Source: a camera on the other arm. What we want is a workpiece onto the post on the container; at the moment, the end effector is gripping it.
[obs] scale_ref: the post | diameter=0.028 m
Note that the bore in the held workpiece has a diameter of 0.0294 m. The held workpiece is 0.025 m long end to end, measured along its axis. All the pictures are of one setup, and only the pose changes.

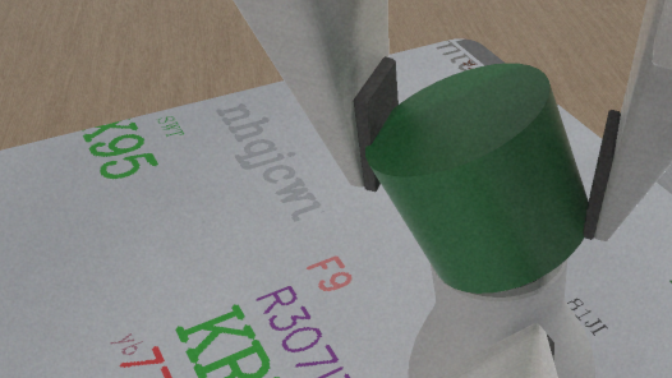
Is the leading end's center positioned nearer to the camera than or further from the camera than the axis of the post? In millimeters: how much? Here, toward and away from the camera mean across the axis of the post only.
2.8 mm nearer
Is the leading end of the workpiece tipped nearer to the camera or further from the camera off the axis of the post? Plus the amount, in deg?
4.0 degrees nearer
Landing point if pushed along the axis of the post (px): (511, 258)

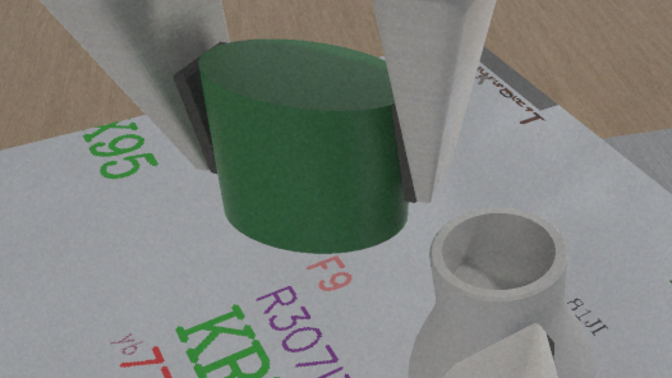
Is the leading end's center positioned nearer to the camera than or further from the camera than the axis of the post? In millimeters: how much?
9.8 mm further
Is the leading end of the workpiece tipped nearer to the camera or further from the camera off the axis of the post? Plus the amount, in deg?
8.9 degrees nearer
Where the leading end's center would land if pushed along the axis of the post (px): (329, 237)

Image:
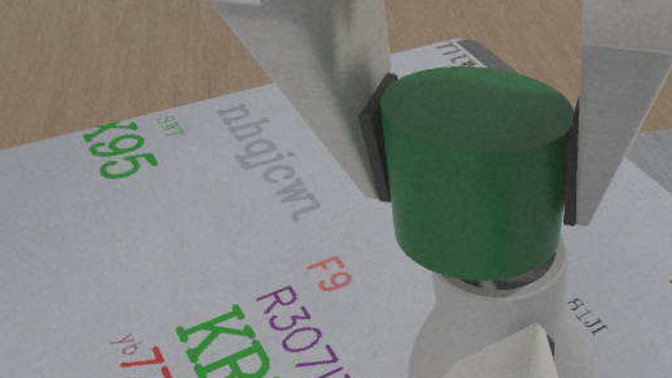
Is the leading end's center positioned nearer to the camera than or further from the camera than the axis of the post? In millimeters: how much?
1.0 mm further
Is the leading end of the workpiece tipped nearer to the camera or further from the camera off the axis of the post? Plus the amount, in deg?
5.6 degrees nearer
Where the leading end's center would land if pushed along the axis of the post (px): (480, 246)

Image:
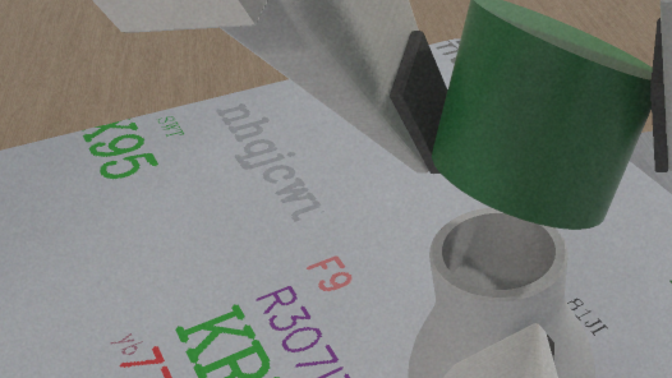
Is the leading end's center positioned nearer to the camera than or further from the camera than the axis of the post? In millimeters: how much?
2.7 mm nearer
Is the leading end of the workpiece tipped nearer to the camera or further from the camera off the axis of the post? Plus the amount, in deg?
16.2 degrees nearer
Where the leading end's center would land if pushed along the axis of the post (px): (521, 258)

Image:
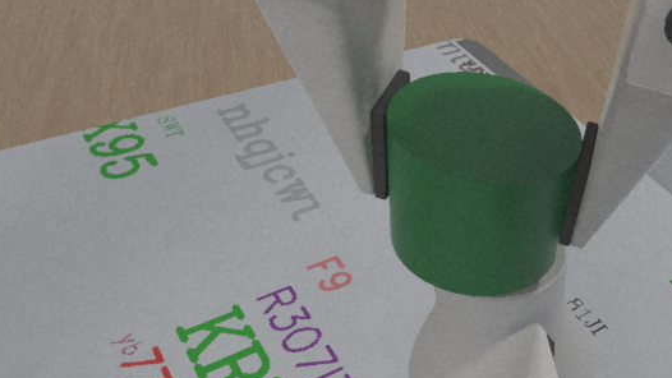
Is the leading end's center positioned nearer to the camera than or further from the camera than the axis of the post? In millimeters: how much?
0.1 mm nearer
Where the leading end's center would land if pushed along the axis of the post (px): (476, 250)

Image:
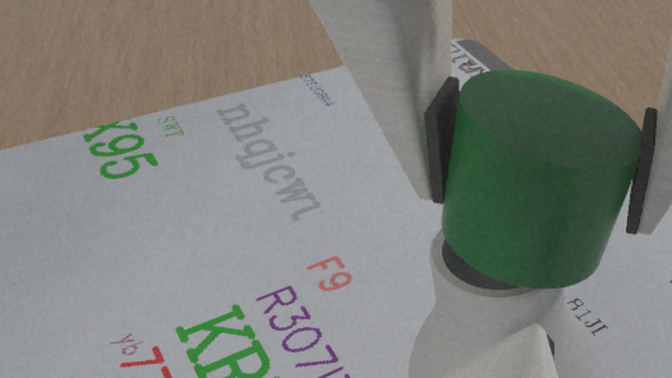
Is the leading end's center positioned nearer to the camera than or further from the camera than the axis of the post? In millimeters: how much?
0.6 mm nearer
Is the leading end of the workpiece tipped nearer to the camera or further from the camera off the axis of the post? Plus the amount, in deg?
4.6 degrees nearer
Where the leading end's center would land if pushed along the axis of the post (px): (523, 251)

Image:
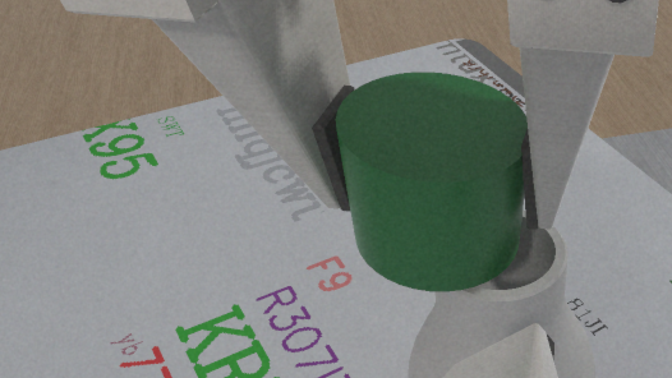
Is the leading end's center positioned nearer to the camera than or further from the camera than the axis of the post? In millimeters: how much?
3.9 mm further
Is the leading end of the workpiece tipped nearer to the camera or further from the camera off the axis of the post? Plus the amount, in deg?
1.6 degrees further
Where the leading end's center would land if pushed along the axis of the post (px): (440, 239)

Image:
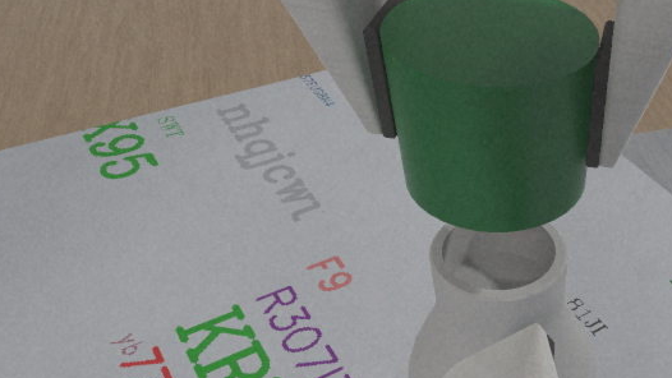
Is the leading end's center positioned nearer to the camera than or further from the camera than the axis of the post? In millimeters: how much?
0.0 mm
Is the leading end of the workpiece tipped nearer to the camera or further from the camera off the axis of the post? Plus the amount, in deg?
0.0 degrees
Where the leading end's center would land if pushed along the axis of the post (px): (499, 249)
